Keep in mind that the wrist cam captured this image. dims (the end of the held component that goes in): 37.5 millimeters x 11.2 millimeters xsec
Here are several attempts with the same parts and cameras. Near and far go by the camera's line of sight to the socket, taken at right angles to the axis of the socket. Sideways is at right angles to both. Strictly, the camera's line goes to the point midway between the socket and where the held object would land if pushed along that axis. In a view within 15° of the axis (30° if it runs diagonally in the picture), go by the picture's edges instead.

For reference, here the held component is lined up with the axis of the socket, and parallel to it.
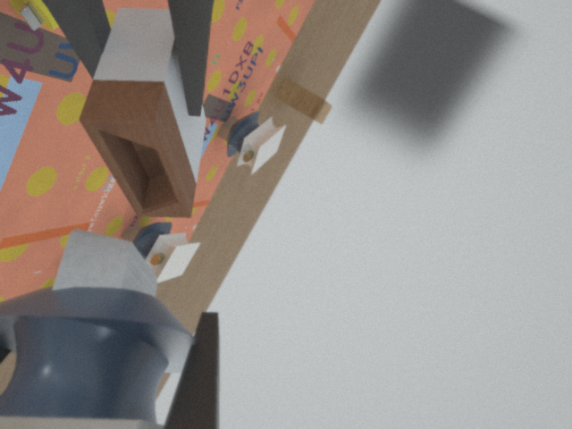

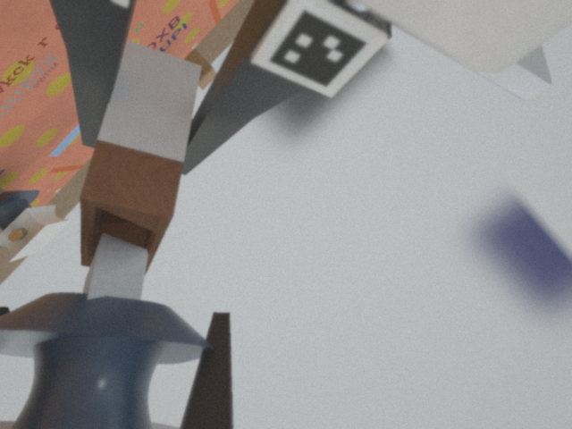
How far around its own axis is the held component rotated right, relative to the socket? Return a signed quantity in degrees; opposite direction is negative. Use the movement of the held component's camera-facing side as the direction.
4
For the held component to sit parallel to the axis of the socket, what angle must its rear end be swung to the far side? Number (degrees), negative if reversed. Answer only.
-1
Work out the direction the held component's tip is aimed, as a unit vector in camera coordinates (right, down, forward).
[0.02, -0.91, 0.42]

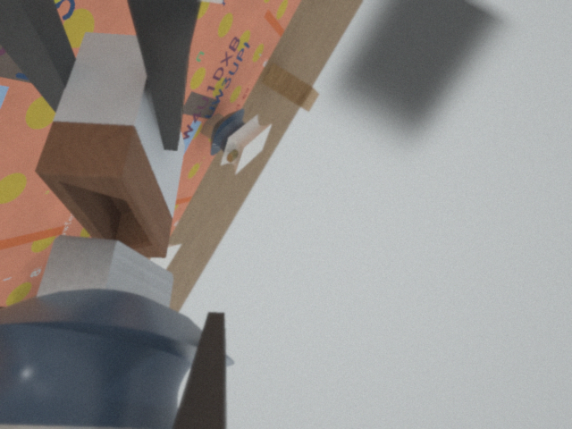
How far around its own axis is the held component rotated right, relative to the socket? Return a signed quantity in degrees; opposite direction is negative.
-22
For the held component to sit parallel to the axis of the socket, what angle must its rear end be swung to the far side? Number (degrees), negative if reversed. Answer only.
0
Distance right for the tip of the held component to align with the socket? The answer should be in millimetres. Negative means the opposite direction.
-6.0
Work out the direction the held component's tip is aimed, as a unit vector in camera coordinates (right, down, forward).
[0.03, -0.89, 0.46]

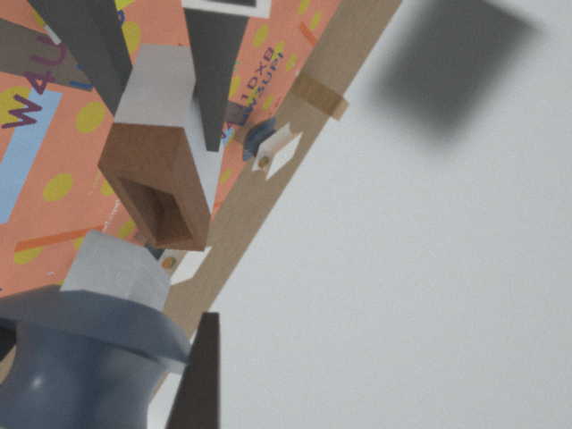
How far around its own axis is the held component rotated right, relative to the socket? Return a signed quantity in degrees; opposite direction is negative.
0
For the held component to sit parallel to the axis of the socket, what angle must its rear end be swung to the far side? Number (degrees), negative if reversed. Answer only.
-5
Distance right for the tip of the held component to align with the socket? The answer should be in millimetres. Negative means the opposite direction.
1.9
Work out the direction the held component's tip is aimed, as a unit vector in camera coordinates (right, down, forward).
[0.21, -0.87, 0.44]

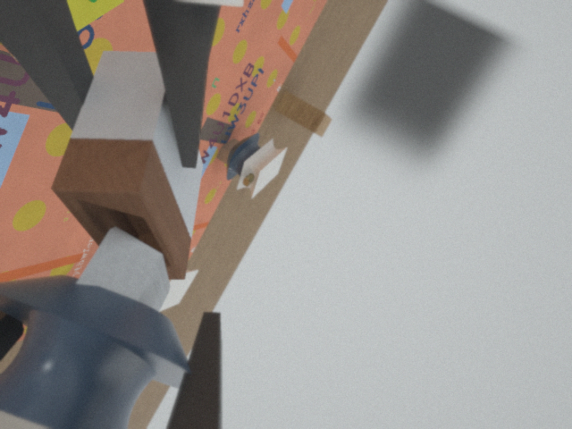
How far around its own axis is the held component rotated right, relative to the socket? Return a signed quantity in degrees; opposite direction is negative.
9
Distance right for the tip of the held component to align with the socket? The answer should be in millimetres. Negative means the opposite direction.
-5.2
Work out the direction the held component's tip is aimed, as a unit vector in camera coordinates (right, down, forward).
[0.31, -0.81, 0.50]
